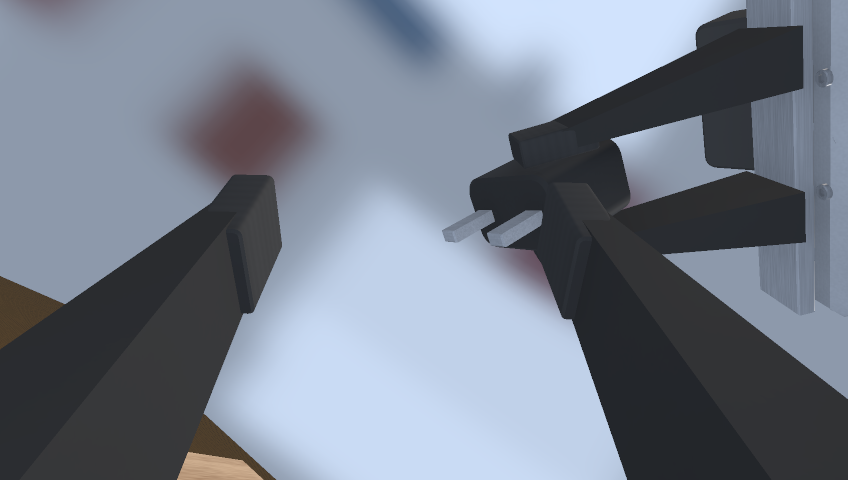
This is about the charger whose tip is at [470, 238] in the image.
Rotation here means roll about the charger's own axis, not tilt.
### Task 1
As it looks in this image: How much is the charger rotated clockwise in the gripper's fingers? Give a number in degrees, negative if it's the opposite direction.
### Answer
-5
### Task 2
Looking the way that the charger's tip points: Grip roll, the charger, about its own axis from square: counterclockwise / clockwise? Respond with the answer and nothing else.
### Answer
clockwise
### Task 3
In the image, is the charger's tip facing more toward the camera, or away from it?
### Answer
toward
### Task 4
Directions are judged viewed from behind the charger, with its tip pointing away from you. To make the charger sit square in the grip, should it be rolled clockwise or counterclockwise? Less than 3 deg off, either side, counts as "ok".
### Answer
counterclockwise
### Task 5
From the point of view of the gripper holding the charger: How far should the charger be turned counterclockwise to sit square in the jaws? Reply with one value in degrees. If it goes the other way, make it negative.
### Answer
5
